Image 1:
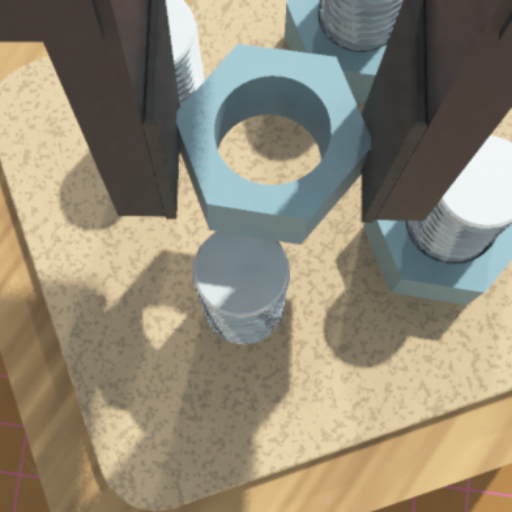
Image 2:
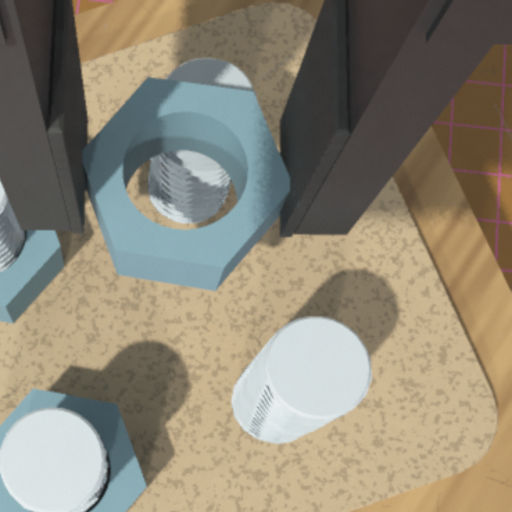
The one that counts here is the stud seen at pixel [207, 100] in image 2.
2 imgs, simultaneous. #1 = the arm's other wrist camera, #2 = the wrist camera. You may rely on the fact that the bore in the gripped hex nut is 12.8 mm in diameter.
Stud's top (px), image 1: (240, 269)
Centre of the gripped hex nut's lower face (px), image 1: (268, 163)
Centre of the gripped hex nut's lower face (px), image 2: (180, 203)
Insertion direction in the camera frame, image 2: [0.05, 0.22, 0.97]
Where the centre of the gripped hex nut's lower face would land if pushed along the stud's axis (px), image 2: (180, 205)
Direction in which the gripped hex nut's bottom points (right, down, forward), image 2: [0.08, 0.19, 0.98]
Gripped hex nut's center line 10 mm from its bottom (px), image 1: (272, 130)
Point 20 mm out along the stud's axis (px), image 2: (229, 0)
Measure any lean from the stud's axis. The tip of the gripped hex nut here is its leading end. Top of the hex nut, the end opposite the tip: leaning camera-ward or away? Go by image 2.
Camera-ward
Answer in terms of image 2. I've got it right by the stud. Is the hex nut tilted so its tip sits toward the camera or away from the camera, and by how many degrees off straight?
Tip away from the camera, 2°
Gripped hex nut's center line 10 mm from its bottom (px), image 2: (184, 170)
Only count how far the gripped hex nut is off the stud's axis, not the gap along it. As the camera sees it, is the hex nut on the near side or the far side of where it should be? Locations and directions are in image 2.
the near side
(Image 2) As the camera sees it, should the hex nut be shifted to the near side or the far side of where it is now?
the far side
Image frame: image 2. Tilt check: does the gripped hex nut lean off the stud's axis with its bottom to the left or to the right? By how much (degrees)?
Right, 1°
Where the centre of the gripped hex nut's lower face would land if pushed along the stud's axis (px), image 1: (267, 165)
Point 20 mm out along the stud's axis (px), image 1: (237, 225)
